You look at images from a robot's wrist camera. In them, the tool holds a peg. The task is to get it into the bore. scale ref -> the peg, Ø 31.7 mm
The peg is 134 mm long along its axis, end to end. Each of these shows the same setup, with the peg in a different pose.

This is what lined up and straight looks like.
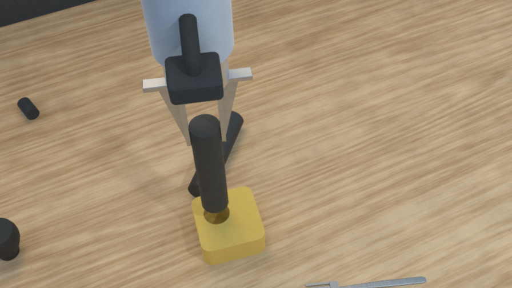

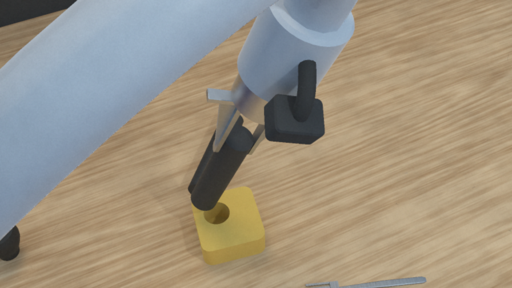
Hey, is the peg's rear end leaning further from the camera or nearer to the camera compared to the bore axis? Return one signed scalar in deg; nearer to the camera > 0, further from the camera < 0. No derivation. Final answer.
10
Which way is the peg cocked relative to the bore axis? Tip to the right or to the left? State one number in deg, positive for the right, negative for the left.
-20
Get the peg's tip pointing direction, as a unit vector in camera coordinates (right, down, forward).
[-0.33, 0.52, 0.78]

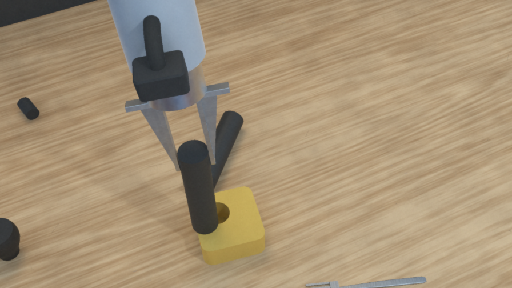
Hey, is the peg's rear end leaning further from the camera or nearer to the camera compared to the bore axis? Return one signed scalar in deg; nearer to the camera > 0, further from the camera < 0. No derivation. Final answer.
0
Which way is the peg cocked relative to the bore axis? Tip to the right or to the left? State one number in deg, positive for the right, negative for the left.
0
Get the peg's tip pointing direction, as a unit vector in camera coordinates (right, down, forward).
[0.02, 0.64, 0.77]

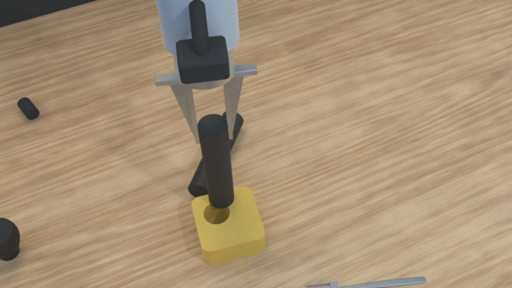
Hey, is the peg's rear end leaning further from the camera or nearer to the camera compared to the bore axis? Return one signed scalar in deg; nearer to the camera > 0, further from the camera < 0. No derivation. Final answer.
0
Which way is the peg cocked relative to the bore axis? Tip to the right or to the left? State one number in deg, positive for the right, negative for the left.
0
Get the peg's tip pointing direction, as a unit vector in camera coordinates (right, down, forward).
[0.02, 0.64, 0.77]

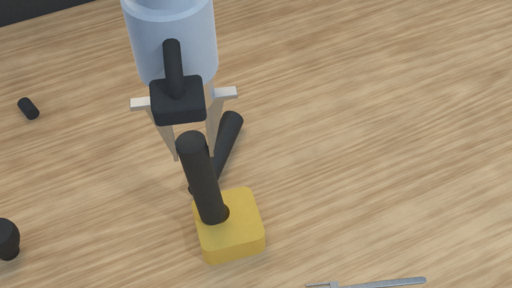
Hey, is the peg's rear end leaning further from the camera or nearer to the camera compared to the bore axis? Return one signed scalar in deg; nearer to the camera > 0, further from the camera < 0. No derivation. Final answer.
-1
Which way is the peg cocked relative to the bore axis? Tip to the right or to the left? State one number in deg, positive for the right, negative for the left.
5
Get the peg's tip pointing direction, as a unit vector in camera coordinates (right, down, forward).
[0.12, 0.64, 0.76]

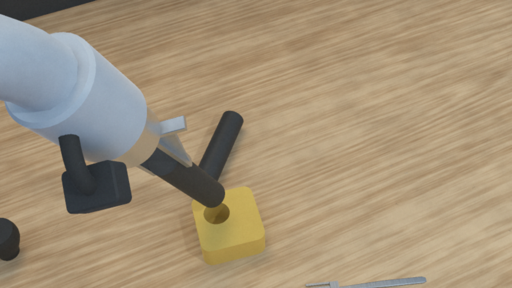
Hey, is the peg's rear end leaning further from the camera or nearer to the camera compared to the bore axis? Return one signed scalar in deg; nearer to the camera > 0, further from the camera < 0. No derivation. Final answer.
17
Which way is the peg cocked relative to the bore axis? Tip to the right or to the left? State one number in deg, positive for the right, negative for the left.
18
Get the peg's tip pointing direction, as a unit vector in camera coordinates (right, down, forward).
[0.28, 0.32, 0.90]

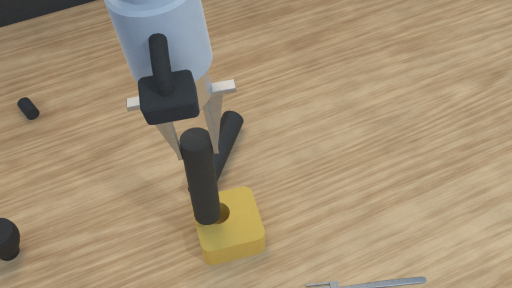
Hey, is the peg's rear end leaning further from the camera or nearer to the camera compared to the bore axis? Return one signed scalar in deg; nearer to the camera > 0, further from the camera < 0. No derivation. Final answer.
0
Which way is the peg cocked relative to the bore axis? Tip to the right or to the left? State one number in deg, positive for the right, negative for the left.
0
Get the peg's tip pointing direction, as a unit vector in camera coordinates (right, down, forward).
[0.02, 0.64, 0.77]

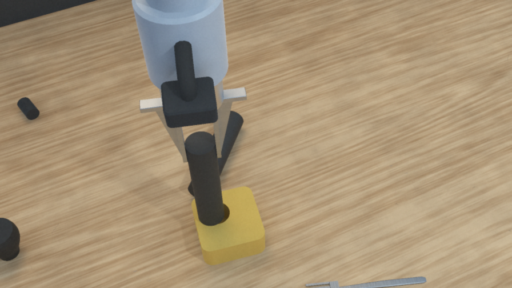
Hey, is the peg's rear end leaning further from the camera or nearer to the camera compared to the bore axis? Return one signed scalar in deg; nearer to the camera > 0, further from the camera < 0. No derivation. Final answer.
0
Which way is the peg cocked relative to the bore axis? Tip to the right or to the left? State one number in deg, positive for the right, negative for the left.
0
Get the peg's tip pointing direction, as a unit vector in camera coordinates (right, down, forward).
[0.02, 0.64, 0.77]
